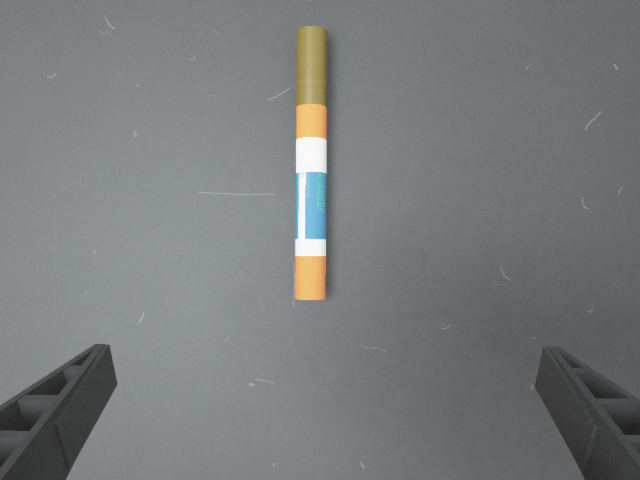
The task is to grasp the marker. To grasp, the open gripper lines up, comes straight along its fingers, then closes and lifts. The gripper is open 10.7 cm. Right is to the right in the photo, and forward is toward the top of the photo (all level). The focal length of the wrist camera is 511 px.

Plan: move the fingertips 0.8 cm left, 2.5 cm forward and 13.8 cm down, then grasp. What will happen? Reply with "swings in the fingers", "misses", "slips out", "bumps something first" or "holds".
holds

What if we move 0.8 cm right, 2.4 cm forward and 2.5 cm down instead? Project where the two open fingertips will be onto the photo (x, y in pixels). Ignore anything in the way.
(174, 265) and (529, 266)

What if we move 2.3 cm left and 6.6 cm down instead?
(125, 324) and (405, 325)

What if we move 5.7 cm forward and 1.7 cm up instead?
(82, 122) and (570, 122)

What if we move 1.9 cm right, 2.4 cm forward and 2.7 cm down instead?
(210, 267) and (562, 268)
